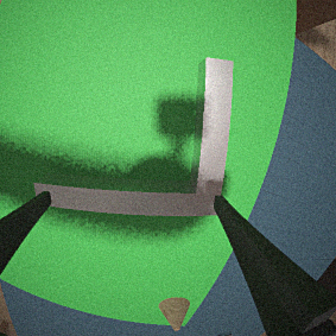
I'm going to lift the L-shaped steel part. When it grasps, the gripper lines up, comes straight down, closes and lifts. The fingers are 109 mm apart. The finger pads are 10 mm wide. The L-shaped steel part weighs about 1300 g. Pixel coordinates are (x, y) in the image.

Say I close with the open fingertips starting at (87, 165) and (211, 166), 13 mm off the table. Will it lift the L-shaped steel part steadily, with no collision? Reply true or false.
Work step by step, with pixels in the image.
Way in: a finger hits the L-shaped steel part at (221, 167).
Answer: false
